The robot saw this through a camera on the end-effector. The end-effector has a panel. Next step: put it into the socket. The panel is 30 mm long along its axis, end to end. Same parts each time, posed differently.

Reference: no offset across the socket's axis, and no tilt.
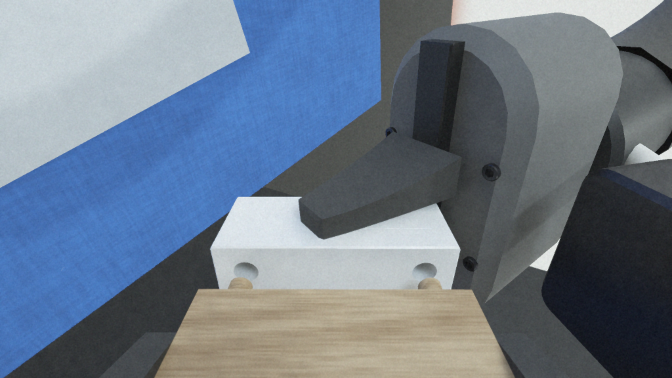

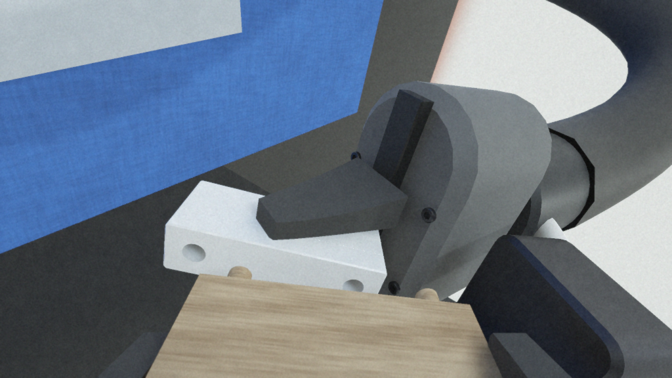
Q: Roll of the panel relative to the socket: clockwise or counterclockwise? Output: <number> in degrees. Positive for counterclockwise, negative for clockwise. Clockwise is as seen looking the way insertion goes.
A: 7

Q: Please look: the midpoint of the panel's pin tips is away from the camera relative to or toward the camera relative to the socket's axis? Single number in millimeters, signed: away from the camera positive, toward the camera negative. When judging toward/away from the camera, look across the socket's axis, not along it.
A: -8.0

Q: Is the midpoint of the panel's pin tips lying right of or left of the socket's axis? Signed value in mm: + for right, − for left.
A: 15.7

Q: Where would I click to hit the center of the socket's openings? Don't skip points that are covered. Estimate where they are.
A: (276, 270)

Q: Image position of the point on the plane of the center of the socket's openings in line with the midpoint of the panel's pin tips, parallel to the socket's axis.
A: (335, 254)

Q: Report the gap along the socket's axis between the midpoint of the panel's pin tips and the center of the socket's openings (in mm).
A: 10.8 mm

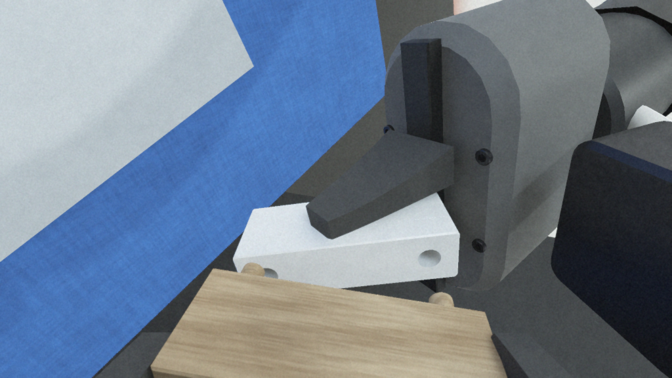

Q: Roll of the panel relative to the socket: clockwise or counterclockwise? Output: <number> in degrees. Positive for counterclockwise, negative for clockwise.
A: -13

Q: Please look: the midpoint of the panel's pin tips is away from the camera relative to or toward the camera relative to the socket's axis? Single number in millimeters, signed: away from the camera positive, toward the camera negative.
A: -4.5

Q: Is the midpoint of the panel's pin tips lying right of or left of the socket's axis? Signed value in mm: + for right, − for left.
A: -0.4

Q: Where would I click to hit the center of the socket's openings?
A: (346, 267)

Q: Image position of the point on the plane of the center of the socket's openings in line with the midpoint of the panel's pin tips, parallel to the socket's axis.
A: (344, 255)

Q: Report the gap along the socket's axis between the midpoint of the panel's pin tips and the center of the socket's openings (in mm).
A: 10.4 mm

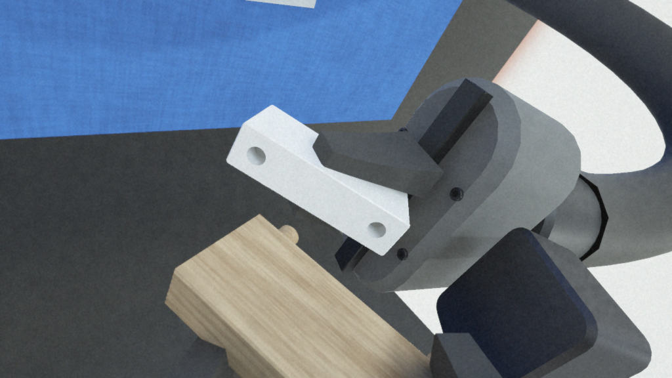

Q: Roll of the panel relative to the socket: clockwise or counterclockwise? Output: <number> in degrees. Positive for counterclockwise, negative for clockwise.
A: 2

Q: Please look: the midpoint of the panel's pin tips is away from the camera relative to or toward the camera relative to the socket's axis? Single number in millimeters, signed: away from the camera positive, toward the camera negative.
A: 5.2

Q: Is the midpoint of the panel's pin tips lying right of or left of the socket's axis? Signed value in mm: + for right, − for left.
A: 18.7

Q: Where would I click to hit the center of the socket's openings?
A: (317, 194)

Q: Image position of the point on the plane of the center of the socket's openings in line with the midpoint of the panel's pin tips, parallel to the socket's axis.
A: (370, 223)

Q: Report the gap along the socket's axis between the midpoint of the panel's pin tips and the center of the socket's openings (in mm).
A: 31.5 mm

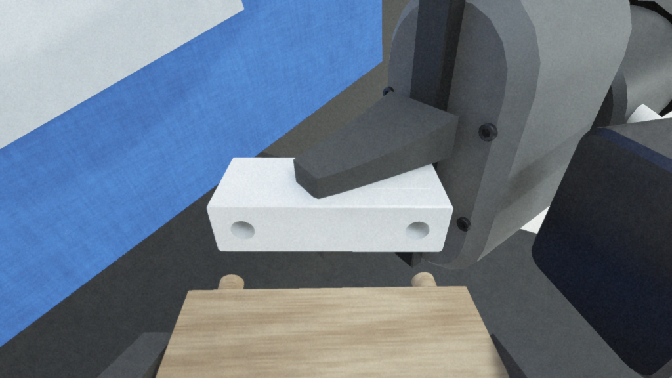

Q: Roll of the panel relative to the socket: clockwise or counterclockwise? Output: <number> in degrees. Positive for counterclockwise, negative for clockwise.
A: -3

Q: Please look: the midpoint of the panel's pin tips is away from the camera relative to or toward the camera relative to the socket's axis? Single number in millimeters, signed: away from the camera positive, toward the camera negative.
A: 5.2

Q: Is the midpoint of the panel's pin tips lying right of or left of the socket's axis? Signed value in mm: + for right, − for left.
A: 0.1

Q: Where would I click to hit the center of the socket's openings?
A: (330, 230)

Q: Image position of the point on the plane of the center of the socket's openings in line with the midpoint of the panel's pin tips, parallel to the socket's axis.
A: (330, 245)

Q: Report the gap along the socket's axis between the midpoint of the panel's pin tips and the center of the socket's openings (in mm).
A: 11.4 mm

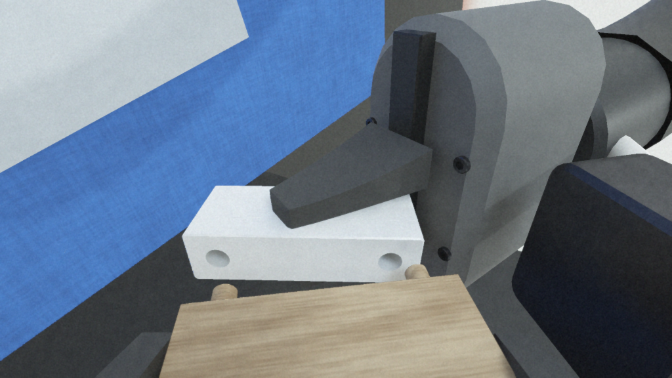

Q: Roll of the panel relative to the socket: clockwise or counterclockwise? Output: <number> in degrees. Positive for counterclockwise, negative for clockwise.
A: 0

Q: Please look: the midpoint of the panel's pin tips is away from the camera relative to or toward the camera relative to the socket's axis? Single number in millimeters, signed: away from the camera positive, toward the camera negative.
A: -2.0

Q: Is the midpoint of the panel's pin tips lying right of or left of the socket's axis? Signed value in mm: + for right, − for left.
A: 5.4

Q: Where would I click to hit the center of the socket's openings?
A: (303, 260)

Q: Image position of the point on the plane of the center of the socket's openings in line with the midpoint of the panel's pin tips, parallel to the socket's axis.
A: (325, 256)

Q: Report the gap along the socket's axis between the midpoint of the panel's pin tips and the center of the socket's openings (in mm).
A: 7.7 mm

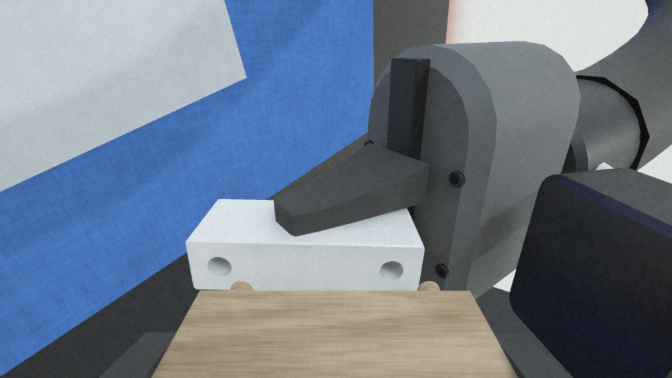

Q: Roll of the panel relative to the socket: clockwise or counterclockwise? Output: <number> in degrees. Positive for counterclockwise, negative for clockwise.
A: 2

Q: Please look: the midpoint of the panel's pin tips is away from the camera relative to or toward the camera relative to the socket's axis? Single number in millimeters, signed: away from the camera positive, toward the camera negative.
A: 0.1

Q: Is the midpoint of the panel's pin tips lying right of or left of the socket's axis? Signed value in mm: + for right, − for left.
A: 7.7

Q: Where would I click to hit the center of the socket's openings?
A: (305, 268)

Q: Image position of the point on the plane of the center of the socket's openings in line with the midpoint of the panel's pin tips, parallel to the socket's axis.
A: (335, 270)

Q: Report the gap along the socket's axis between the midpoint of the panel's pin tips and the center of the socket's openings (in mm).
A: 6.8 mm
